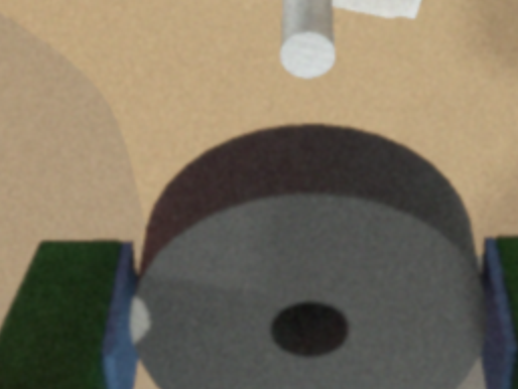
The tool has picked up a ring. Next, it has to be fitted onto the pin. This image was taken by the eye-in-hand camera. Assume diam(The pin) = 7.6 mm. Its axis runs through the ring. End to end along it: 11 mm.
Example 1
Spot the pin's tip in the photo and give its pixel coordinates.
[307, 55]
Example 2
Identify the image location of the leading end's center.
[309, 251]
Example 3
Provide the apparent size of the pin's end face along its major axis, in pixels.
54
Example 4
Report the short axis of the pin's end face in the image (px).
44
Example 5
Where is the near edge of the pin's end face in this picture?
[307, 32]
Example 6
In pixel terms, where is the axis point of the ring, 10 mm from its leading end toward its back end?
[309, 321]
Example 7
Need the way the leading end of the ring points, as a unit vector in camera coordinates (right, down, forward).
[-0.02, -0.51, 0.86]
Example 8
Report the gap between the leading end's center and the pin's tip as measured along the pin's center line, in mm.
38
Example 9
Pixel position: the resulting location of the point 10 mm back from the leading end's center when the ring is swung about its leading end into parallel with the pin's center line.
[309, 321]
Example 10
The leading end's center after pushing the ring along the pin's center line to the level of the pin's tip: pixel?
[307, 55]
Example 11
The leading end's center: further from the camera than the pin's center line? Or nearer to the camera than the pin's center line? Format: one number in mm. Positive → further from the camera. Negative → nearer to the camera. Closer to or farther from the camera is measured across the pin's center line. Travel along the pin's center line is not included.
0
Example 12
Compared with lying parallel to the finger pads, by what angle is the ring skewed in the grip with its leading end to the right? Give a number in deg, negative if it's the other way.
0
